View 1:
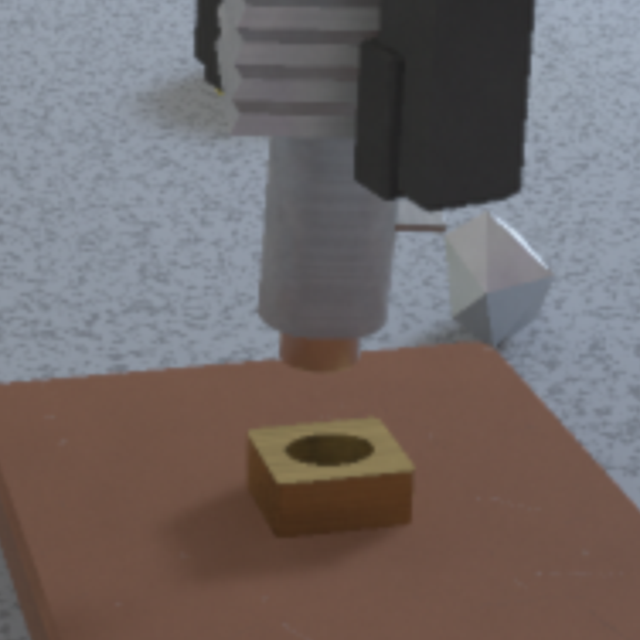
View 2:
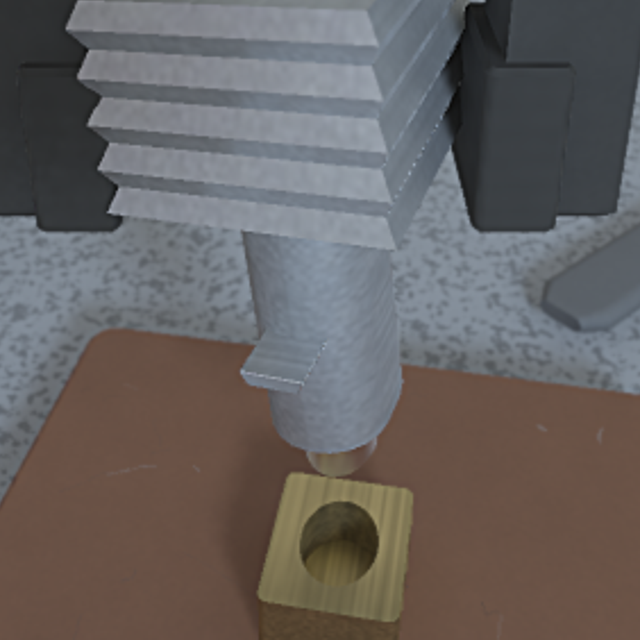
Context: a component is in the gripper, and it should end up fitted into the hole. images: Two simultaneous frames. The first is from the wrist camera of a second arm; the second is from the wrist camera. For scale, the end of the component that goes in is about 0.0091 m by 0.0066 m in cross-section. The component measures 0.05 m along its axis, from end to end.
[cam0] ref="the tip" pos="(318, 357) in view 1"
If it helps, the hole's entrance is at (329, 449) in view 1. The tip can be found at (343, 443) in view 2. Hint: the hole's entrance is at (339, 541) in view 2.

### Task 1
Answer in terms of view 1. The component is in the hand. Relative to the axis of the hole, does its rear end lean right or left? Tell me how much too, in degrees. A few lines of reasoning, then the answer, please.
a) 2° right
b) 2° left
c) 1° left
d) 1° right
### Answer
Tip at (318, 357)
30 mm back along its center line: (340, 111)
If it were straight, that would be at (329, 99)
The difference has a component of 10.7 px right
At about 9.54 px/mm, that's 10.7 / 9.54 = 1.1 mm
Its rear end leans asin(1.1 / 30) = 2° that way, so its tip points left
Answer: a

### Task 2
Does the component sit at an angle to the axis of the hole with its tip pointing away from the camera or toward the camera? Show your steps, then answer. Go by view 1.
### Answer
If it were straight, the component would be seen about 65° from end-on
It's seen about 59° from end-on
Its rear end leans 65 - 59 = 6° toward the camera, so its tip points away from the camera
Answer: away

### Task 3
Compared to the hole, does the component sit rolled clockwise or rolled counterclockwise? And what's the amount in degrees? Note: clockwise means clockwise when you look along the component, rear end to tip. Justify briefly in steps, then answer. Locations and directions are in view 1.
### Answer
Across its tip, its midline runs from (280, 357) to (357, 358)
Matched to the hole, that would run from (281, 360) to (355, 354)
So it's rolled about 11° clockwise
Answer: 11° clockwise

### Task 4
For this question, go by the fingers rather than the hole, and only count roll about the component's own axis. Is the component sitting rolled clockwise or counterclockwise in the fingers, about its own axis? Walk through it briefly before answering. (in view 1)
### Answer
Across its tip, its midline runs from (280, 357) to (357, 358)
Square in the fingers, that would run from (284, 364) to (352, 350)
So it's rolled about 22° clockwise
Answer: clockwise

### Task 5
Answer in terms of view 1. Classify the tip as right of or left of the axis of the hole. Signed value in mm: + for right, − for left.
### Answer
-1.7

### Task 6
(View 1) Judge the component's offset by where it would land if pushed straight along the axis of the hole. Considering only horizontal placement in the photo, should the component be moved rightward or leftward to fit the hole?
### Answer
It should be moved rightward.
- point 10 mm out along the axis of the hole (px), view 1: (333, 368)
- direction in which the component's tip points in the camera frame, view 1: [-0.04, 0.89, 0.45]
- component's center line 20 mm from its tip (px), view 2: (321, 272)
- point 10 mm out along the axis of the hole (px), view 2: (341, 468)
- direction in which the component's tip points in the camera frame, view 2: [0.12, 0.89, 0.44]
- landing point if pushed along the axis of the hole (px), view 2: (341, 527)
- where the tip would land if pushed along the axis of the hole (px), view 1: (314, 451)

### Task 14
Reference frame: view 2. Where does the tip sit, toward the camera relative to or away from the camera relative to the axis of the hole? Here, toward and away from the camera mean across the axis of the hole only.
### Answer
away

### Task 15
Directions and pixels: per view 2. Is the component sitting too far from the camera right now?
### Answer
Yes

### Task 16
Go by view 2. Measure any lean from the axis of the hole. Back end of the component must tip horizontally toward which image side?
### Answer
Right

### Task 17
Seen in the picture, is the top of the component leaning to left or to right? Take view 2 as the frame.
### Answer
left
